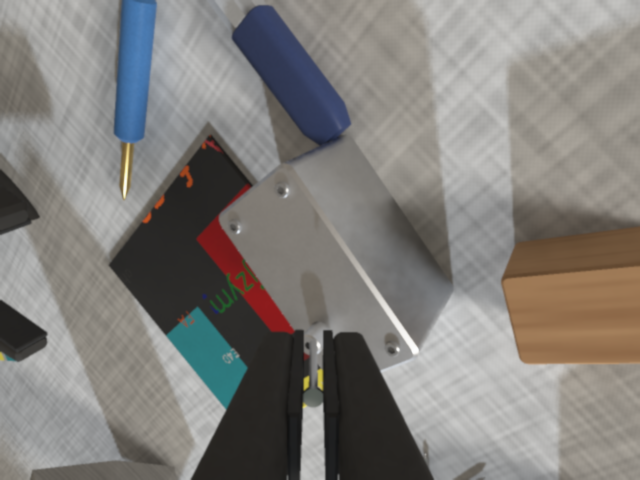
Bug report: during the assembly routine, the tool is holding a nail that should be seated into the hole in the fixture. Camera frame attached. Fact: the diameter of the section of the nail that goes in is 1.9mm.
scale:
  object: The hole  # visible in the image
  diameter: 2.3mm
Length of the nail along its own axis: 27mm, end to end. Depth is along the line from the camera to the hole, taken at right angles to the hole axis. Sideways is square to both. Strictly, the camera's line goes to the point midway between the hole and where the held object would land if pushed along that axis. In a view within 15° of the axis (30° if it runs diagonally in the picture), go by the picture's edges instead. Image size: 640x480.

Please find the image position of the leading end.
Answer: [313, 338]
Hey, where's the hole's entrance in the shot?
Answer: [308, 345]
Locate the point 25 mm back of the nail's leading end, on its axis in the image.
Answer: [313, 393]
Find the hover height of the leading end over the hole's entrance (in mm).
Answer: 4.1 mm
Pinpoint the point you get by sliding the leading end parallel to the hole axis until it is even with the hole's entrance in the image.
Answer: [321, 330]
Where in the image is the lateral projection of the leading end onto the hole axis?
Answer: [301, 354]
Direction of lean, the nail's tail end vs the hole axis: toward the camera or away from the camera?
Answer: Toward
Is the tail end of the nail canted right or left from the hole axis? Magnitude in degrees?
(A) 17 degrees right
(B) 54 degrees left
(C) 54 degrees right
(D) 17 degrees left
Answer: A
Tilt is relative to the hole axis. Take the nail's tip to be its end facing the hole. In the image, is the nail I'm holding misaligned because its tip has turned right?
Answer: No
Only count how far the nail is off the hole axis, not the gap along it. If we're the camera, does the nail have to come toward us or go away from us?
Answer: away from us
